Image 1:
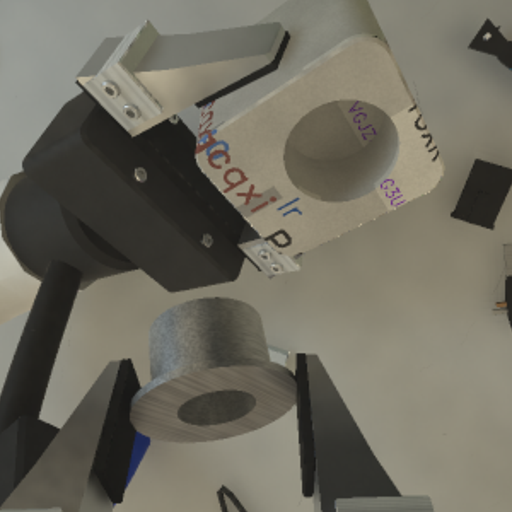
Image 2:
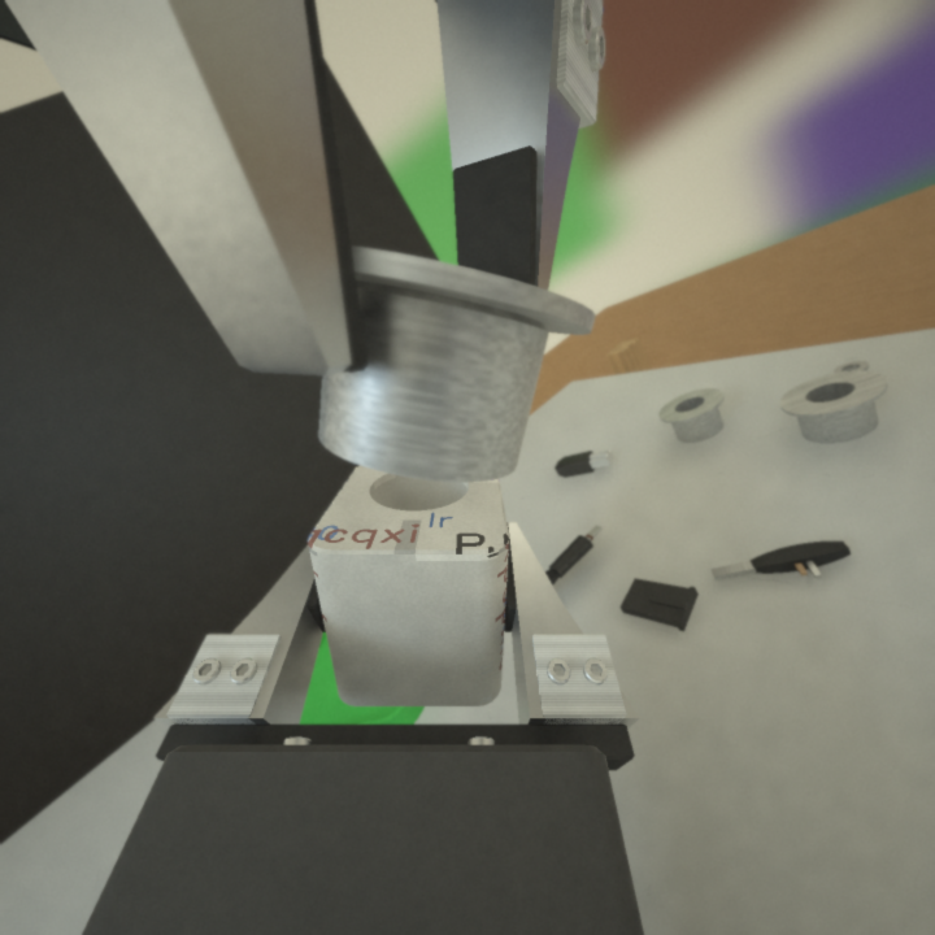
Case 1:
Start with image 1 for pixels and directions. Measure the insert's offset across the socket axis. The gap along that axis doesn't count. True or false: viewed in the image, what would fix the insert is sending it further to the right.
True
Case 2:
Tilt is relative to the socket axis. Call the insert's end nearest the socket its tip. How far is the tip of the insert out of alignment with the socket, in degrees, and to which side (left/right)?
10 degrees, left
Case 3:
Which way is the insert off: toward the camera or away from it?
Away from the camera, 32.5 mm.
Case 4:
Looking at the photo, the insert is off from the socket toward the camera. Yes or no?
No
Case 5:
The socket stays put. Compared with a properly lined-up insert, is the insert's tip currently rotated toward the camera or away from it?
The tip is rotated 7° toward the camera.
